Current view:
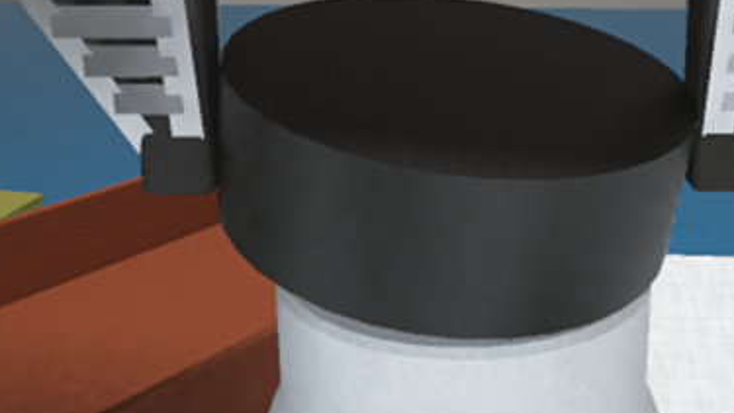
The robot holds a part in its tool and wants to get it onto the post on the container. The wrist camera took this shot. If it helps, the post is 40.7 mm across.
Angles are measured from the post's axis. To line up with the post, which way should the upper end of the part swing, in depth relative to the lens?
Away from the lens
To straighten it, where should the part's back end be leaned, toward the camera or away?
It should be leaned away from the camera.
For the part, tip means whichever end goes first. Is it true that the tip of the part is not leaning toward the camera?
Yes
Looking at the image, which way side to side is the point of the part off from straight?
Left
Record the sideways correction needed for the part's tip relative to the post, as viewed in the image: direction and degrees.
Right, 7°
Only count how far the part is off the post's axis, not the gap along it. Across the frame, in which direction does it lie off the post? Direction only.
left
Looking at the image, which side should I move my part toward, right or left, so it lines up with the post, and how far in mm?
Right, 2.0 mm
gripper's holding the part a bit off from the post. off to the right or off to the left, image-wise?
to the left
